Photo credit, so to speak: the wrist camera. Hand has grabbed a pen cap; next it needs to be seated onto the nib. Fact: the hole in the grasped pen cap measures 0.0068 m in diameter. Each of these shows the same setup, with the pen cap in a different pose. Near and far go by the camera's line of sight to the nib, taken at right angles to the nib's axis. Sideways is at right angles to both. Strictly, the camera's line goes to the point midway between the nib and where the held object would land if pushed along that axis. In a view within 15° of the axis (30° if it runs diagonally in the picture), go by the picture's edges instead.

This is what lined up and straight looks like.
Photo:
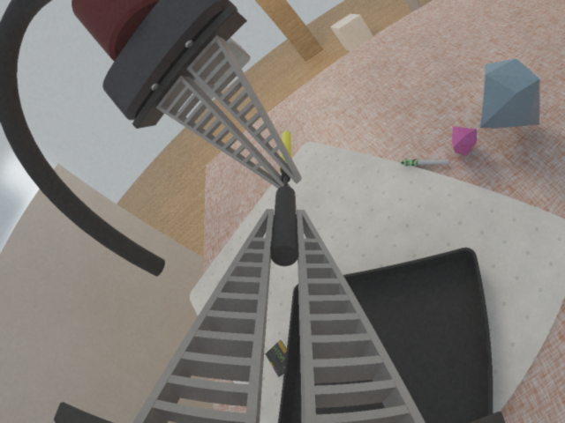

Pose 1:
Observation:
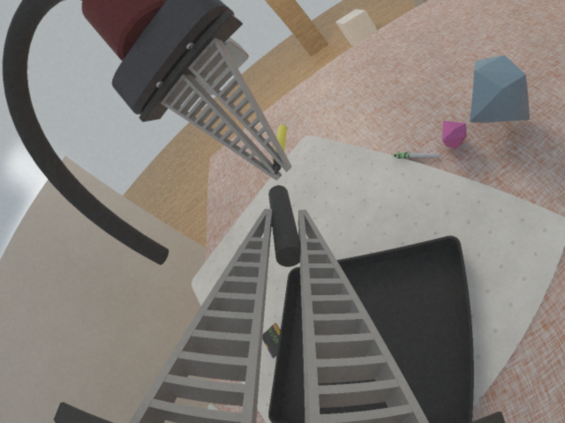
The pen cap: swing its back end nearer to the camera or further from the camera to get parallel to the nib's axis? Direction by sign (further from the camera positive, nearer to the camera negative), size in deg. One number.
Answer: 1

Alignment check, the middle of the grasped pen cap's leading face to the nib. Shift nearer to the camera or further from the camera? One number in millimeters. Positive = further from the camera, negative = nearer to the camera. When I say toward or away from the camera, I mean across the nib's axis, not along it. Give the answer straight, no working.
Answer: 1.7

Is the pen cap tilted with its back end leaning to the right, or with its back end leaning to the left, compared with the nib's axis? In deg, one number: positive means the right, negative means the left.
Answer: 8
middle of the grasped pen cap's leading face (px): (278, 193)
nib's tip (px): (276, 173)

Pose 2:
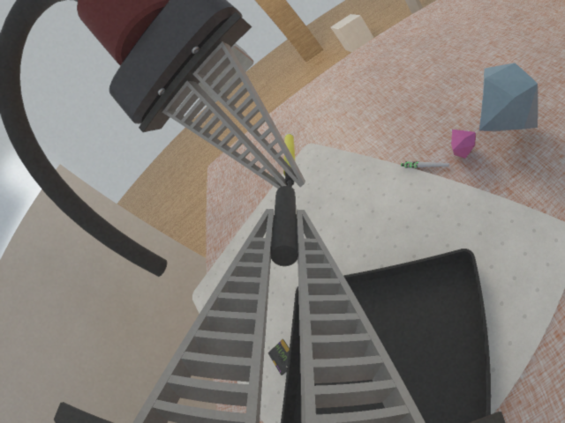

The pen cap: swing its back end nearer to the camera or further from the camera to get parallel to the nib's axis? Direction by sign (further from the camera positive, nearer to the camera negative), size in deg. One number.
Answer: 0

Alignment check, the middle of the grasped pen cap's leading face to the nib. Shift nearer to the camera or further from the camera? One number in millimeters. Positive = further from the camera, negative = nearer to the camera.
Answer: 4.0

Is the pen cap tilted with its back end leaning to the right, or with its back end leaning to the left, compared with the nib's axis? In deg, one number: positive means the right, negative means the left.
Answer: 0
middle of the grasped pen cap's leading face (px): (285, 194)
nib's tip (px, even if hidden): (290, 189)

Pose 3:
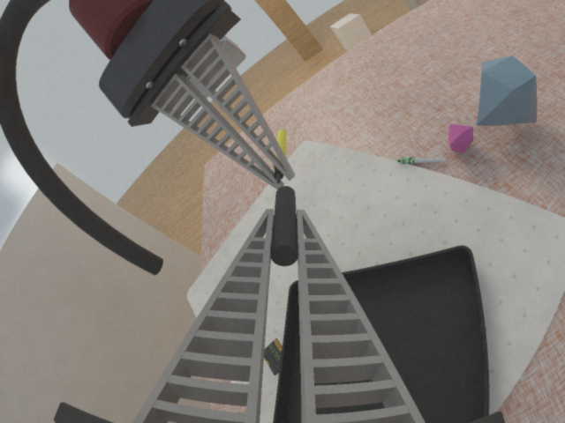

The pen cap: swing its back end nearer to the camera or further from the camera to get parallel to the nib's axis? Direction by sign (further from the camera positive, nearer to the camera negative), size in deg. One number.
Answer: 0

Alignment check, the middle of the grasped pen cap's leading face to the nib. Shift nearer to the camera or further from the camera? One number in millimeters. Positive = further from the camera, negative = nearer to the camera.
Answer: -1.4

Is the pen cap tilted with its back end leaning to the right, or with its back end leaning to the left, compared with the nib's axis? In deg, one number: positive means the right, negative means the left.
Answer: 0
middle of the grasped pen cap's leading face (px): (285, 194)
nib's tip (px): (278, 182)

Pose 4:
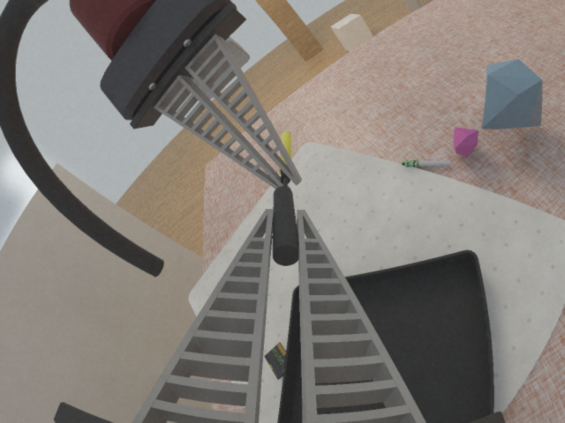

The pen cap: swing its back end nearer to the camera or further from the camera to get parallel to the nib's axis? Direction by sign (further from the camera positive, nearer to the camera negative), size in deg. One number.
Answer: 0

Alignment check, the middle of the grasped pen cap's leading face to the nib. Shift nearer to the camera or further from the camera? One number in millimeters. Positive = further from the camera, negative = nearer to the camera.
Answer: -0.6

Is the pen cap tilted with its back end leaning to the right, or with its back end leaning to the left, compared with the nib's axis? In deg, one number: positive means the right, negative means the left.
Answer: 2
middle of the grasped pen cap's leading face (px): (283, 194)
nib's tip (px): (285, 187)

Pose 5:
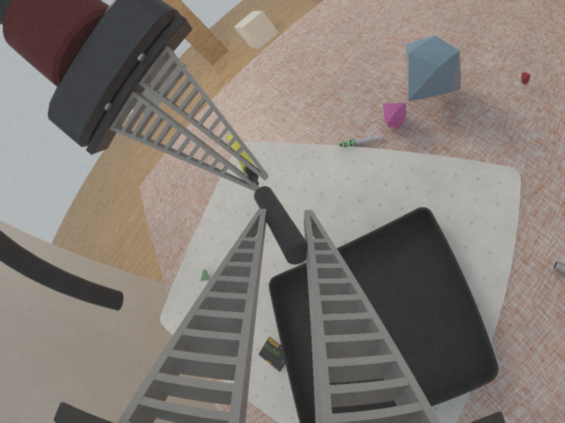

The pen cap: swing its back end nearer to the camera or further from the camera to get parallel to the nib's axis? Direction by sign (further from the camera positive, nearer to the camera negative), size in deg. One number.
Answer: -2

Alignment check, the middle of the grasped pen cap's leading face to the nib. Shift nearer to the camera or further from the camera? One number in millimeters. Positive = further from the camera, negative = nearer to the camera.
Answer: 1.9

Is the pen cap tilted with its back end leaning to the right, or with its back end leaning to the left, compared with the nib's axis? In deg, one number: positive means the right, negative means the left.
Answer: 0
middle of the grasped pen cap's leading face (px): (263, 194)
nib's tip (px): (257, 183)

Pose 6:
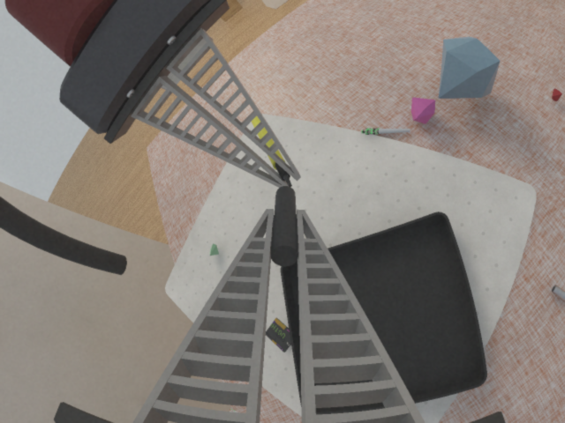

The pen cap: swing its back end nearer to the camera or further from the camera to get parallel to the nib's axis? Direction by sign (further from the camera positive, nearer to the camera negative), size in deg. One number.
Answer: 15

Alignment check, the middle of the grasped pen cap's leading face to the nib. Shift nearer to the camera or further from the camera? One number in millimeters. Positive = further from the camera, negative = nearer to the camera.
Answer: 4.1

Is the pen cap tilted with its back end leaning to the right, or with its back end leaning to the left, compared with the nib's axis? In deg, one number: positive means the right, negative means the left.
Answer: -11
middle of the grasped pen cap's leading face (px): (285, 194)
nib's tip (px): (290, 185)

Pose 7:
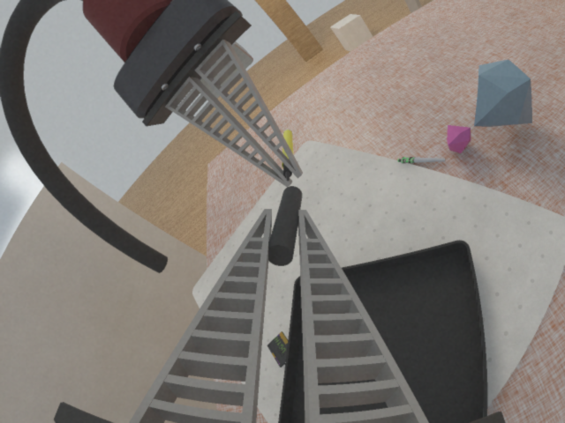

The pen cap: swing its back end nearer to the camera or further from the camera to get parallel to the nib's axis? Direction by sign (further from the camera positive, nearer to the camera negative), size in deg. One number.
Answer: 0

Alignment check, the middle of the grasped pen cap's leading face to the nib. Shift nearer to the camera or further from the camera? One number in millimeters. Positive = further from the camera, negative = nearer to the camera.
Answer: 1.6

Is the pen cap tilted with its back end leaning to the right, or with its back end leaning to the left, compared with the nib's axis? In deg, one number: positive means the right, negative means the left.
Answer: -6
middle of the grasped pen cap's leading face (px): (292, 194)
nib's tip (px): (287, 179)
